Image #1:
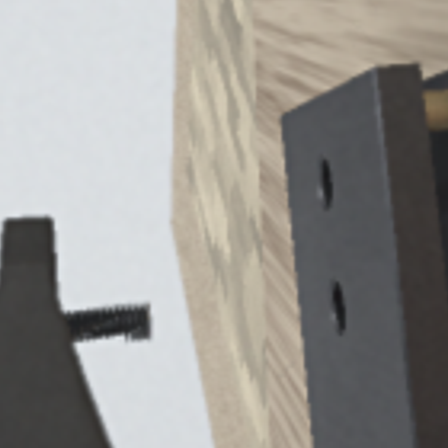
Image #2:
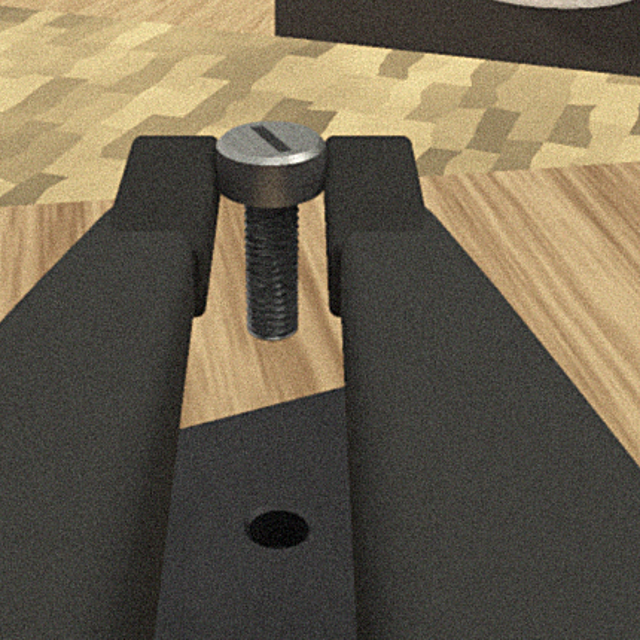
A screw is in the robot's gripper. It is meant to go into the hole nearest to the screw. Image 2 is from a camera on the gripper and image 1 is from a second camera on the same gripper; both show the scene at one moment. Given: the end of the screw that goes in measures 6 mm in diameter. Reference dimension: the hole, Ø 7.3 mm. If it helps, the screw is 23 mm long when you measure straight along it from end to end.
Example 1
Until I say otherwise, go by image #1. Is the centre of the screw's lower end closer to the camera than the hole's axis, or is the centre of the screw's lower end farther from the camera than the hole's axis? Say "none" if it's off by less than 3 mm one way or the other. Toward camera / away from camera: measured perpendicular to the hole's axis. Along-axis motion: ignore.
none
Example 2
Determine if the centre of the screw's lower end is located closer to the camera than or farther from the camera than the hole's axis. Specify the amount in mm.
0.5 mm farther
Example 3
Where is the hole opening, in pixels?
[336, 306]
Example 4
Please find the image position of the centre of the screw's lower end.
[150, 321]
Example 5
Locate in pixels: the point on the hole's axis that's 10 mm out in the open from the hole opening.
[268, 310]
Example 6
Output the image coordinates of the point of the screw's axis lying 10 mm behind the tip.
[82, 325]
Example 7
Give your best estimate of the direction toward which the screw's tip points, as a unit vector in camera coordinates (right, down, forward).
[1.00, -0.07, -0.02]
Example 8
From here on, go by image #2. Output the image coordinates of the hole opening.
[278, 525]
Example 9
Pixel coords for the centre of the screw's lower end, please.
[272, 328]
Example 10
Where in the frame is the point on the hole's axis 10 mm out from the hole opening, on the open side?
[278, 456]
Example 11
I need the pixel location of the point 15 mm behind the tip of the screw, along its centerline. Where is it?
[271, 206]
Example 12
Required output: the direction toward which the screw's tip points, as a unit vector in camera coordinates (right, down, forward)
[0.00, 0.91, 0.41]
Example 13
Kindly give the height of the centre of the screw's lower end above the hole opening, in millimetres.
27.1
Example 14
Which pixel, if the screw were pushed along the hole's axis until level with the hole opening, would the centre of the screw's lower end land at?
[274, 524]
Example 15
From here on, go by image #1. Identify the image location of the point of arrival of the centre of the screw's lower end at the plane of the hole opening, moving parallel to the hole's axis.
[336, 308]
